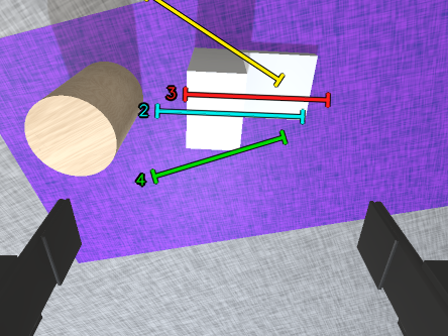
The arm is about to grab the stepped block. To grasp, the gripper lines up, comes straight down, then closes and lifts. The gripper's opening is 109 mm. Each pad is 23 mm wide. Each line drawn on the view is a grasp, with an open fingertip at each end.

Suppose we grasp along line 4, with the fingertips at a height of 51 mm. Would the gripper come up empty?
Yes.
